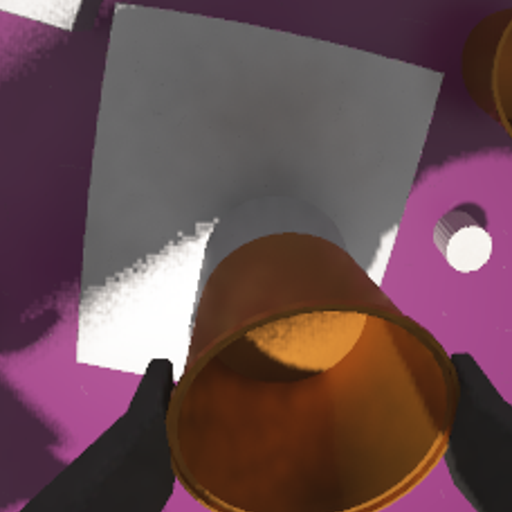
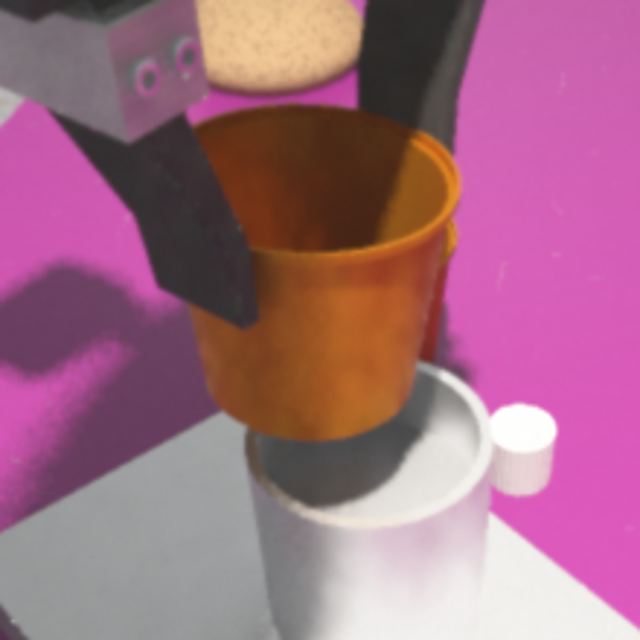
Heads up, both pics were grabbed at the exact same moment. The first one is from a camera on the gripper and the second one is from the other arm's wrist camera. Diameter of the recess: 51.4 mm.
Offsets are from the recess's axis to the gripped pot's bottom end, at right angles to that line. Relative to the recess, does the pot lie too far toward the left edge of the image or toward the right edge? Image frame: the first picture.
It lies too far toward the right edge.

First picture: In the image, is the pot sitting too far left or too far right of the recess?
Right

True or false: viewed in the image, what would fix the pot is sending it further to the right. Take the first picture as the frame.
False

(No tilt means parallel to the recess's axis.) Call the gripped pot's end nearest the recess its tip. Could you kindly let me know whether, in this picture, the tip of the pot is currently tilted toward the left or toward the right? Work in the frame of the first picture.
The tip is tilted toward the left.

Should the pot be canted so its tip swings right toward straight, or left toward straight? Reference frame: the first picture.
Right

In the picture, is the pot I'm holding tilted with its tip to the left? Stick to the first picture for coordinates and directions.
Yes

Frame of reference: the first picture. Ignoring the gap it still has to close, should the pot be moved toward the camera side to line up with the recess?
No

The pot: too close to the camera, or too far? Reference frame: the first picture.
Too close
